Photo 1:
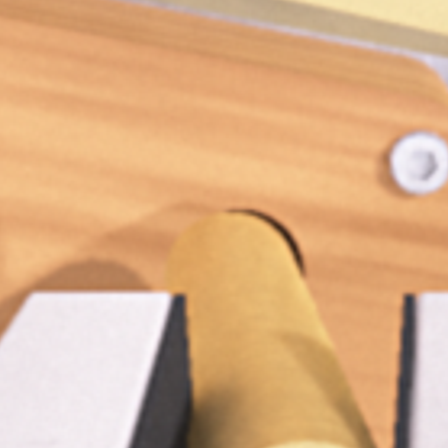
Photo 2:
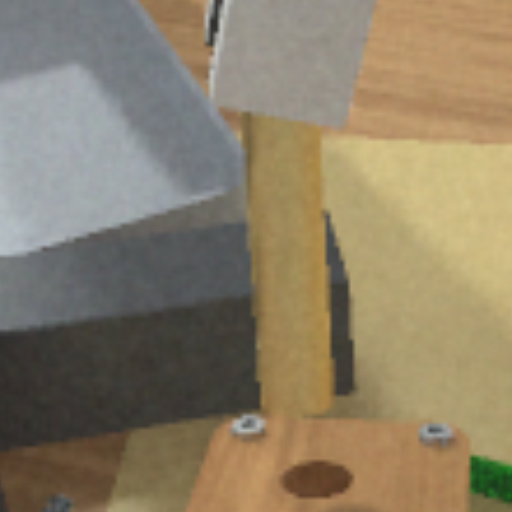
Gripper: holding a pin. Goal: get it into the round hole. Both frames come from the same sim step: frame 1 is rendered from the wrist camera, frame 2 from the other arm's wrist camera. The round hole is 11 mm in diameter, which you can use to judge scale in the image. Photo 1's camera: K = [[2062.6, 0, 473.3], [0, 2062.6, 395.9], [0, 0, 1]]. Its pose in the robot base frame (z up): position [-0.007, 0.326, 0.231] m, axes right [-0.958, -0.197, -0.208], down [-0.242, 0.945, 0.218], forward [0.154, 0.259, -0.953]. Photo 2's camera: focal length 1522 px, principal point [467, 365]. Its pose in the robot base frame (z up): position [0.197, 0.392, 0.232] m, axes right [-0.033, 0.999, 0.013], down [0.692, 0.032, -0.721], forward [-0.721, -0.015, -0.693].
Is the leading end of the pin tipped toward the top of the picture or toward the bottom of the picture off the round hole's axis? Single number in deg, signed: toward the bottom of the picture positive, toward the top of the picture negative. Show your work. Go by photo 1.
Leading end at [230, 276]
30 mm back along its center line: [255, 365]
If it were straight, that would be at [217, 375]
The difference has a component of 9.1 px toward the top of the picture
At about 14.18 px/mm, that's 9.1 / 14.18 = 0.6 mm
Its rear end leans asin(0.6 / 30) = 1° that way, so its leading end points toward the bottom of the picture
Answer: 1
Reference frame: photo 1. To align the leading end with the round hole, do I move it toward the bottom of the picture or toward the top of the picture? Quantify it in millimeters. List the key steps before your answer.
Leading end at [230, 276], round hole at [241, 270]
Gap along the axis ≈ 13.6 mm
Pushed straight in, it lands at [234, 241]
Its miss has a component of 28.5 px toward the top of the picture
Scale that way ≈ 11.09 px/mm
Offset = 28.5 / 11.09 = 2.6 mm
Answer: down, 2.6 mm
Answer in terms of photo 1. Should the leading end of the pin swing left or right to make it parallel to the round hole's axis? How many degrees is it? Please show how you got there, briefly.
Leading end at [230, 276]
30 mm back along its center line: [255, 365]
If it were straight, that would be at [217, 375]
The difference has a component of 37.7 px right
At about 14.8 px/mm, that's 37.7 / 14.8 = 2.5 mm
Its rear end leans asin(2.5 / 30) = 5° that way, so its leading end points left
Answer: right, 5°
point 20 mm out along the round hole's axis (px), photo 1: [236, 326]
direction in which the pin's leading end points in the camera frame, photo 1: [-0.17, -0.26, 0.95]
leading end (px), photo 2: [297, 403]
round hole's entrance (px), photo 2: [316, 479]
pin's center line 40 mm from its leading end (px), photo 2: [281, 135]
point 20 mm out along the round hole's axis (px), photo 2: [313, 361]
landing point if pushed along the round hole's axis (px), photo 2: [300, 482]
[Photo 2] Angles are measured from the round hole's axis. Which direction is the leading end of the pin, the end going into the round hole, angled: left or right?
right
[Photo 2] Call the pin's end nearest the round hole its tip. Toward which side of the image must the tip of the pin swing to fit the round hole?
Left
